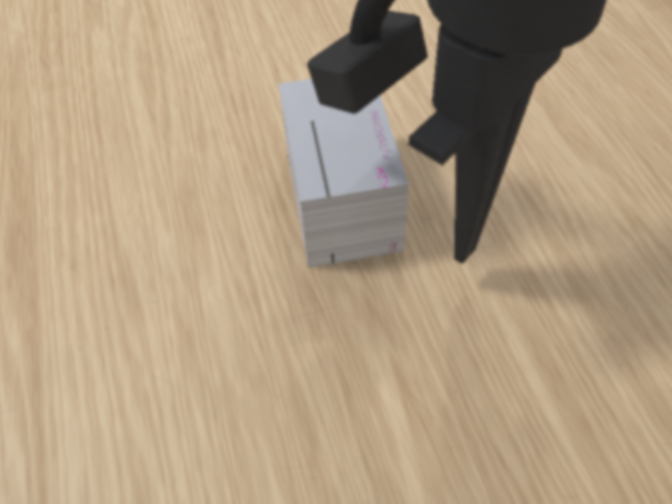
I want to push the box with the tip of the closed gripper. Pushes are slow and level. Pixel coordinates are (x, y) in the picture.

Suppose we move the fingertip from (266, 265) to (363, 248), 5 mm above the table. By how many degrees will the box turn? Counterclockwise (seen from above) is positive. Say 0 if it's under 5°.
35

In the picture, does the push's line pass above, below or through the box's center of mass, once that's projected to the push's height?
Below it

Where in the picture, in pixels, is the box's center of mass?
(340, 166)

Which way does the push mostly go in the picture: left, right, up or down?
right
